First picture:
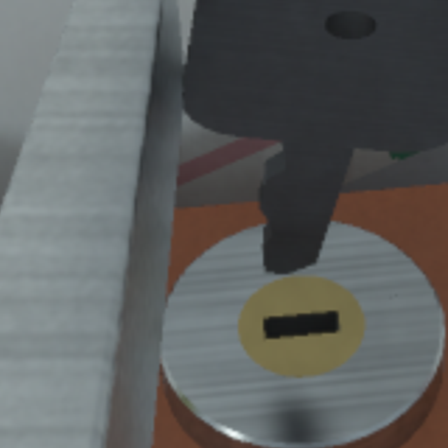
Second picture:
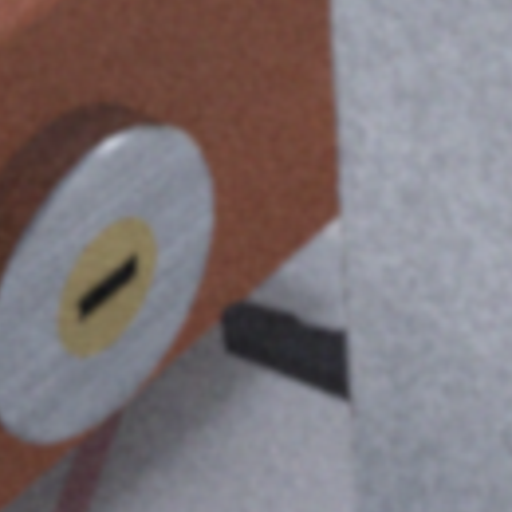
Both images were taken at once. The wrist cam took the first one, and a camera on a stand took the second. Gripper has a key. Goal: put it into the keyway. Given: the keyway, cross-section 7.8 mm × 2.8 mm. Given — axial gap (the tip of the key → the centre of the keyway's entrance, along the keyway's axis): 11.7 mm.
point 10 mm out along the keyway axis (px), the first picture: x=299, y=262
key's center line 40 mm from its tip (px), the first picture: x=339, y=48
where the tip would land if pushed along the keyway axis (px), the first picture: x=280, y=337
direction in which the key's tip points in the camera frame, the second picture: [-0.70, -0.22, 0.67]
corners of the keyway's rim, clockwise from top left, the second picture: x=76, y=299, x=136, y=250, x=137, y=275, x=78, y=324

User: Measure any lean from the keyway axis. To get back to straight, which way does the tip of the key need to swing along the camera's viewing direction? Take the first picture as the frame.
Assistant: Toward the camera

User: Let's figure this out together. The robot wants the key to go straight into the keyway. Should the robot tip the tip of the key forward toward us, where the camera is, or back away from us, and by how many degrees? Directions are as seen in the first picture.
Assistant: Forward toward us, 15 degrees.
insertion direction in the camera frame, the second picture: [-0.82, -0.37, 0.44]
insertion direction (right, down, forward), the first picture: [0.00, 0.73, 0.68]
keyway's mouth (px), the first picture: x=301, y=325

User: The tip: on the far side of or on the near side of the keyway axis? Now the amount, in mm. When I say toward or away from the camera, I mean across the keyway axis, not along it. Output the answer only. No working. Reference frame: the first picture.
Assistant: near side, 1 mm
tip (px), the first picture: x=276, y=264
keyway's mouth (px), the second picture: x=107, y=287

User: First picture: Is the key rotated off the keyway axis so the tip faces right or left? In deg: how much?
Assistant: left, 9°
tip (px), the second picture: x=231, y=315
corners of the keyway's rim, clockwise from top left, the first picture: x=262, y=318, x=337, y=310, x=340, y=332, x=264, y=339
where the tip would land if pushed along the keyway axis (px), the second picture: x=124, y=261
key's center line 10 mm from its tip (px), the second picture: x=311, y=347
